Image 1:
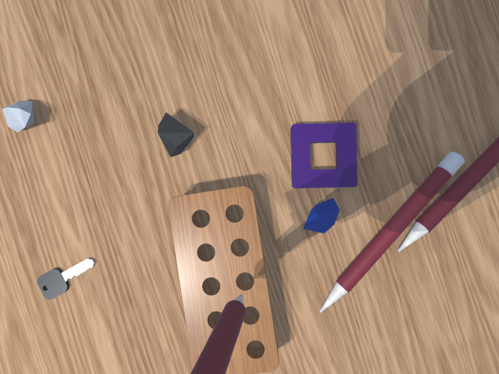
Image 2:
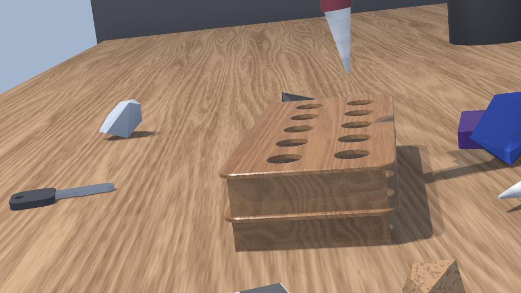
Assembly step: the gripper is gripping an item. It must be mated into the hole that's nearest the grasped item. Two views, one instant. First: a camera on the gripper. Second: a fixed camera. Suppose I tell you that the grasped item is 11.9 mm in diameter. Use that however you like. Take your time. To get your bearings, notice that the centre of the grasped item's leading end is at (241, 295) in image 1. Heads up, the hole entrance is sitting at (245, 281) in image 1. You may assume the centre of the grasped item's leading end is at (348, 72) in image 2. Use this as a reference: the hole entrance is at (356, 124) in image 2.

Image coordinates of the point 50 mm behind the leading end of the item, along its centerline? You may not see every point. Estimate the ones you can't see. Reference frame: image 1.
(226, 331)
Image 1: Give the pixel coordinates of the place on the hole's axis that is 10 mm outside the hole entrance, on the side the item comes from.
(244, 285)
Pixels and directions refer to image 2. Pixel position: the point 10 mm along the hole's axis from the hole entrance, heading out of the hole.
(354, 99)
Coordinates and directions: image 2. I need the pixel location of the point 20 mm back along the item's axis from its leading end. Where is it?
(339, 21)
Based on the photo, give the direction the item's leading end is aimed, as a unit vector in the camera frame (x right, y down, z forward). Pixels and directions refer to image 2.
[0.19, 0.95, 0.23]
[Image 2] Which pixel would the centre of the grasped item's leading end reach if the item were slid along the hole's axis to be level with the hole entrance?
(352, 126)
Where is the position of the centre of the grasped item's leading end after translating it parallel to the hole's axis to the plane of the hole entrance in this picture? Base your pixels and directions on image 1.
(243, 285)
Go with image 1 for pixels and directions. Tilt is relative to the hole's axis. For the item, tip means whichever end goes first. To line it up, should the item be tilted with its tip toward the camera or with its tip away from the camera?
Tilt it 3° with its tip away from the camera.
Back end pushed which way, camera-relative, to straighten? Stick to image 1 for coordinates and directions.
Toward the camera.
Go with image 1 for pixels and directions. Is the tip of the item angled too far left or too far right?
Too far right
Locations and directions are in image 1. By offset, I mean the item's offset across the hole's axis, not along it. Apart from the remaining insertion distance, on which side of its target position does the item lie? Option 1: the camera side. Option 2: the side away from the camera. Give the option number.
2
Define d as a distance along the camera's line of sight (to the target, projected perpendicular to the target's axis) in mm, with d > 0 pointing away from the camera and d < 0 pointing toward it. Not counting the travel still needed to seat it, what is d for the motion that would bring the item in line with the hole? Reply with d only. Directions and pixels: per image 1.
-3.1
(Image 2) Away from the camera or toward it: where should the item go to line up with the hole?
Away from it
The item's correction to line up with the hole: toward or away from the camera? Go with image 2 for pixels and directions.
Away
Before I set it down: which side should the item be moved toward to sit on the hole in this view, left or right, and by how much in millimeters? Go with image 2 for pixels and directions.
Right, 1.7 millimeters
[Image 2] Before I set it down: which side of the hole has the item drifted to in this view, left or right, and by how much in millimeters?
Left, 1.7 millimeters
